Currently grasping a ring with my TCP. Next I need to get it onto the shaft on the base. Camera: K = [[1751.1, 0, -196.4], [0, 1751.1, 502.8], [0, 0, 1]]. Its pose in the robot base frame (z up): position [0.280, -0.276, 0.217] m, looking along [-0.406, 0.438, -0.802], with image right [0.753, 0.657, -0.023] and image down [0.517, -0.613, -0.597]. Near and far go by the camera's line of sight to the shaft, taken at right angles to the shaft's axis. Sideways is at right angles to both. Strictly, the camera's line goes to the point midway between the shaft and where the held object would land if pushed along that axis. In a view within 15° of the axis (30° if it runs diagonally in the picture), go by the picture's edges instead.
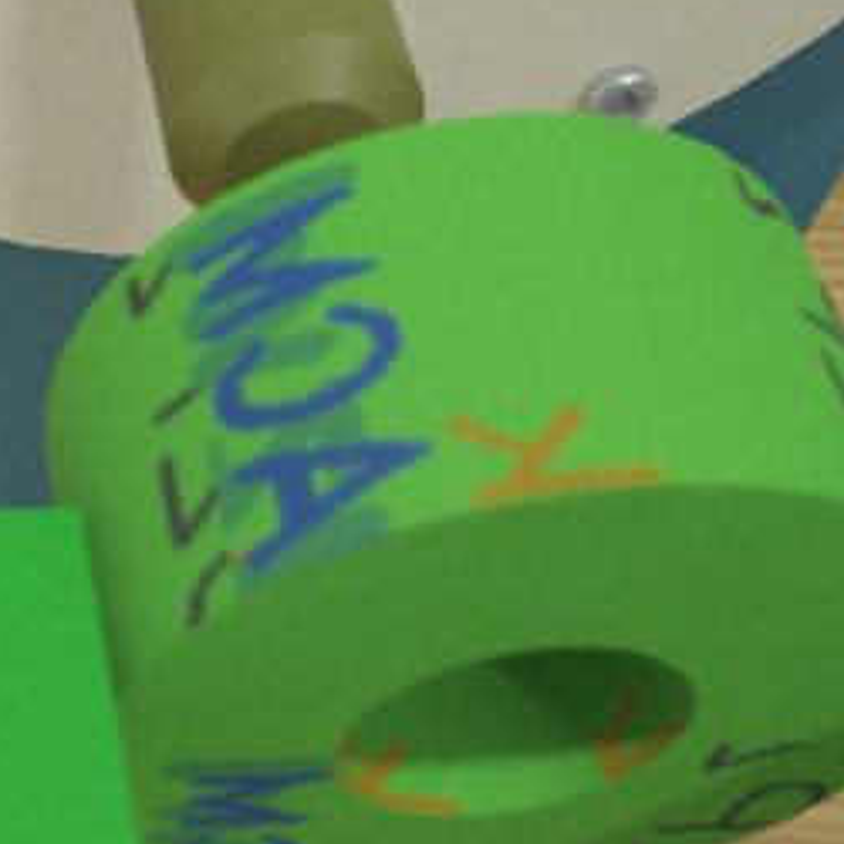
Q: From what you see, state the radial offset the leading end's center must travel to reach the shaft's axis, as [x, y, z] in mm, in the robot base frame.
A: [-1.2, -1.1, -0.1]

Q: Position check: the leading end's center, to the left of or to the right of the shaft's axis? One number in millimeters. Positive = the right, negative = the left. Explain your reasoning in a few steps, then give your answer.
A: Leading end at (407, 388), shaft at (303, 166)
Gap along the axis ≈ 13.3 mm
Pushed straight on, it lands at (340, 164)
Its miss has a component of 36.3 px to the right
Scale that way ≈ 23.3 px/mm
Offset = 36.3 / 23.3 = 1.6 mm
Final answer: +1.6

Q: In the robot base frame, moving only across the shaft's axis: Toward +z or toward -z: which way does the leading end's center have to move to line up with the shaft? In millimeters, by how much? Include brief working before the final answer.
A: Move to the right ≈ -1.6 mm, along [0.68, 0.62, 0.39]
Move further from the camera ≈ -0.6 mm, along [0.29, 0.27, -0.92]
z: -1.6 × 0.39 + -0.6 × -0.92 = -0.1 mm
Final answer: -z, 0.1 mm

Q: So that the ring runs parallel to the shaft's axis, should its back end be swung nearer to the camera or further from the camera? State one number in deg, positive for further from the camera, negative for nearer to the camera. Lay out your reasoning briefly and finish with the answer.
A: If it were straight, the ring would be seen about 53° from end-on
It's seen about 53° from end-on
Its back end leans 53 - 53 = 0°
Final answer: 0

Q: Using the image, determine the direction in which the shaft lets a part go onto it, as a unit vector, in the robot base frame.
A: [-0.67, 0.74, 0.00]

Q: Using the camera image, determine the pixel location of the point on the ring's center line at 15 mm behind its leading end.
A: (503, 708)

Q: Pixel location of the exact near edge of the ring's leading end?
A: (338, 138)

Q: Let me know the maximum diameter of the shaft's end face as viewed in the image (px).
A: 177 px

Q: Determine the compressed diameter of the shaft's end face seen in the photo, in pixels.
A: 118 px

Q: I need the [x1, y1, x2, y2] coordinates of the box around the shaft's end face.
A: [218, 101, 389, 227]

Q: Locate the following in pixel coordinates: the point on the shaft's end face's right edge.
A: (388, 138)

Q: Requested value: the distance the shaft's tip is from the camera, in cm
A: 8.4 cm

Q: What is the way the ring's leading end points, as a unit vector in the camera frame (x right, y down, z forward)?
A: [-0.02, -0.80, 0.60]

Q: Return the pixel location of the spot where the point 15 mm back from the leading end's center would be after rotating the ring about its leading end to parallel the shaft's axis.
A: (503, 708)
